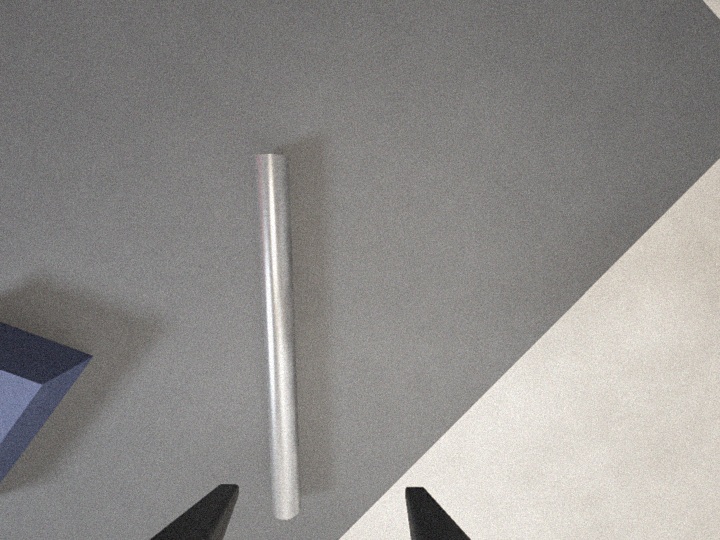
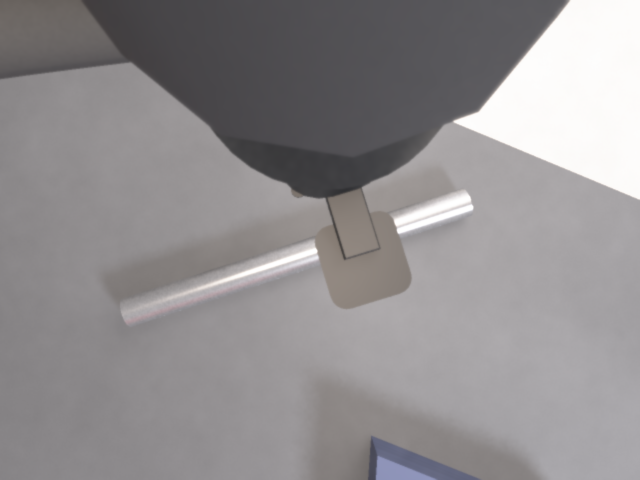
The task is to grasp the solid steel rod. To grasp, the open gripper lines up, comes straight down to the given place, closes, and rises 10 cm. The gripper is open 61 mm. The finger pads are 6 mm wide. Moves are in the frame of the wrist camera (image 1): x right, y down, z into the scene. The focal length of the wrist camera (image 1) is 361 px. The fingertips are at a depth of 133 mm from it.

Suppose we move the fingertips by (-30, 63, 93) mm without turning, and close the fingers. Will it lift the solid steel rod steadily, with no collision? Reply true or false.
false
